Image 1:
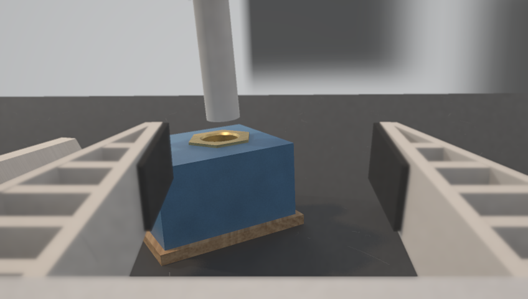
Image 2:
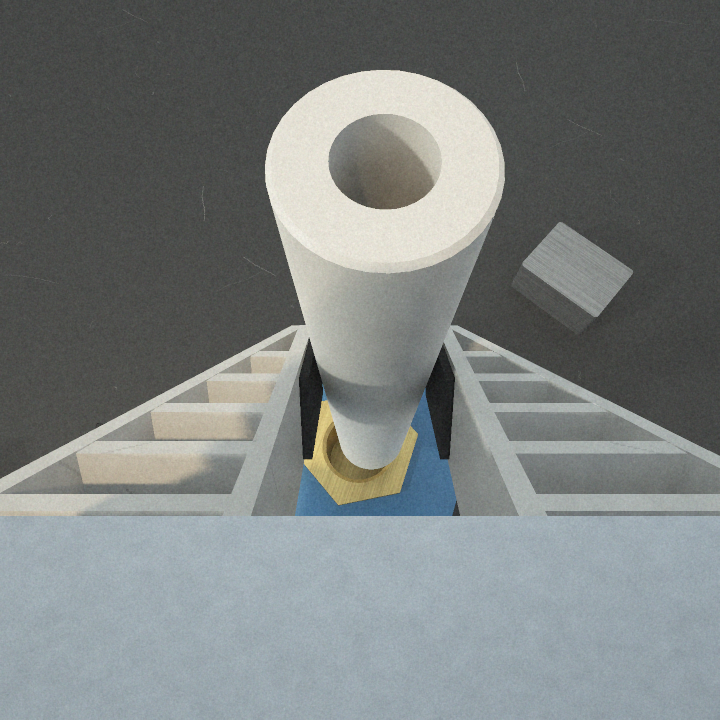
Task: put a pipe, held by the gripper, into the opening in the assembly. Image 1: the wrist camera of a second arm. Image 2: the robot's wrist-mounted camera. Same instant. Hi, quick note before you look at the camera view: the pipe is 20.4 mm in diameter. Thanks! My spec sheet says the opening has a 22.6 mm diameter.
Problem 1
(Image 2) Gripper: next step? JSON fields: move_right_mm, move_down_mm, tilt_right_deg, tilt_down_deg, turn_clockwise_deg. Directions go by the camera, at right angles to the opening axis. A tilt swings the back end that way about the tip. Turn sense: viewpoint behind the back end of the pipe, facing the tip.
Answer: {"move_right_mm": -4.1, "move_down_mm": 0.2, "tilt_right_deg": 0, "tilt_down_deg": -3, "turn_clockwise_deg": 0}
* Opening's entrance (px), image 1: (219, 136)
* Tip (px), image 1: (223, 117)
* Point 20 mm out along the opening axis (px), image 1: (217, 105)
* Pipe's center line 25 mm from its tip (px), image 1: (219, 77)
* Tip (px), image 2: (371, 437)
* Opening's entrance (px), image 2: (358, 445)
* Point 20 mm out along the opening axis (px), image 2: (358, 432)
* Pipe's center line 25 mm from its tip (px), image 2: (371, 422)
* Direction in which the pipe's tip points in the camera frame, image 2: [0.00, 0.30, 0.95]
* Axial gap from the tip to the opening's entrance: 12.5 mm
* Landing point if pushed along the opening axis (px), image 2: (370, 445)
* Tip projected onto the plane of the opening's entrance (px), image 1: (224, 137)

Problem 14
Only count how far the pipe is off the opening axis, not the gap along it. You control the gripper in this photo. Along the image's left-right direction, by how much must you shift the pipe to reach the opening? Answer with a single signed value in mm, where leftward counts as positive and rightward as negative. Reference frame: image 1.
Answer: +2.9 mm
